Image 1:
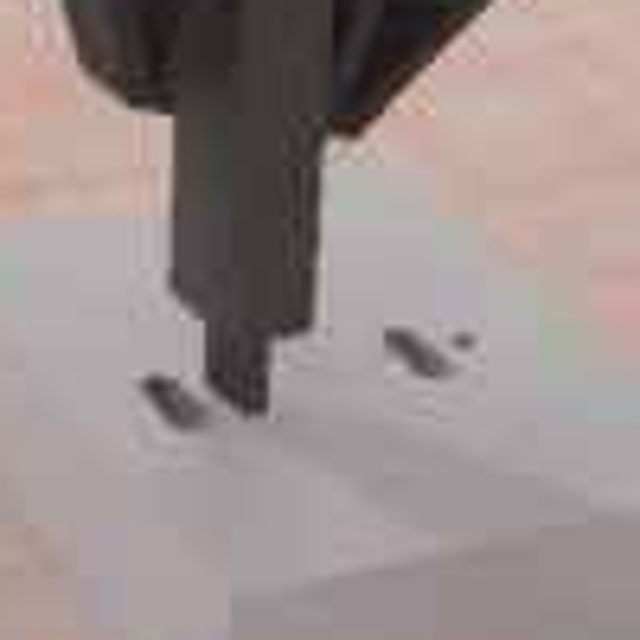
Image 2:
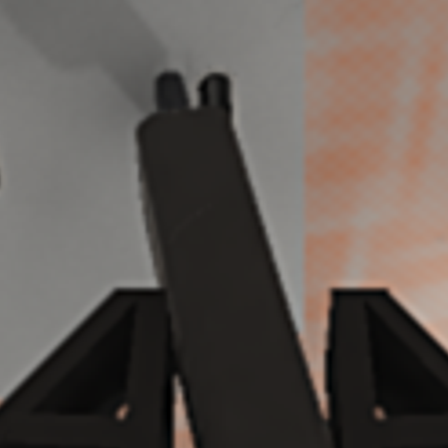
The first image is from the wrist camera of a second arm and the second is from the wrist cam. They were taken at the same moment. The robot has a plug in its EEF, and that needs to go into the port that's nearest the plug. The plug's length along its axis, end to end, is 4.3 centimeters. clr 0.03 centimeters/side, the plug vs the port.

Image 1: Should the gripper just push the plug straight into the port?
No. Swing the plug's tail end 6° toward the viewer, pivoting on its tip. Move the plug 5 mm to the left. Then push it straight in.
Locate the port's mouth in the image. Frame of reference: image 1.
[173, 401]
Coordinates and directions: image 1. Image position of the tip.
[235, 396]
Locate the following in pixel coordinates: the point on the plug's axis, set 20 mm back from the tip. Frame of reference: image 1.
[247, 149]
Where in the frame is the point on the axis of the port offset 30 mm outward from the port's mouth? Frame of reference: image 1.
[179, 38]
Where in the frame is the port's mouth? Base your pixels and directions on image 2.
[215, 111]
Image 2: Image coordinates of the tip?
[170, 104]
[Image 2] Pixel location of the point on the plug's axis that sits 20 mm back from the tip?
[216, 288]
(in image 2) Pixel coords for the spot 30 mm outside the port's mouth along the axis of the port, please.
[327, 373]
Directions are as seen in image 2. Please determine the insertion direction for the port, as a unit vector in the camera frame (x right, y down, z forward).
[-0.28, -0.49, 0.83]
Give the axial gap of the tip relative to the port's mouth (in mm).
1
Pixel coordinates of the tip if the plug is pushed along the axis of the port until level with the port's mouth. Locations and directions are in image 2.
[167, 99]
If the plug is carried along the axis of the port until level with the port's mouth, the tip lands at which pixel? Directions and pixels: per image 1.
[235, 406]
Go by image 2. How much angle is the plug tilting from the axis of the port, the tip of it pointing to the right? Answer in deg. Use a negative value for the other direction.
4
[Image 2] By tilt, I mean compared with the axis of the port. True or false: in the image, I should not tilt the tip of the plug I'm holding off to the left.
False
